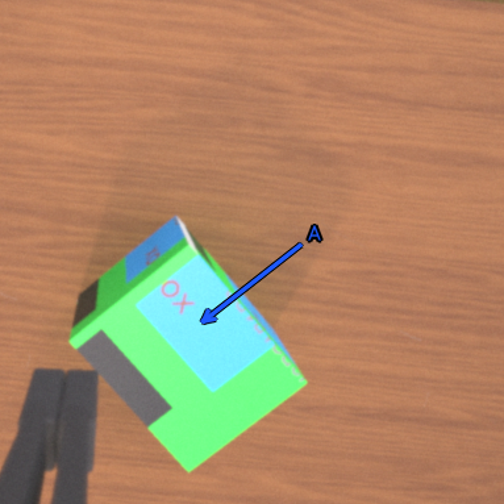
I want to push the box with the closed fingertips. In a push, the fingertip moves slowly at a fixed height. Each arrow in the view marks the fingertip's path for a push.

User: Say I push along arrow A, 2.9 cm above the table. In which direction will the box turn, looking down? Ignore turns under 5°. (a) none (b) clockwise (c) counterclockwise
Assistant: a
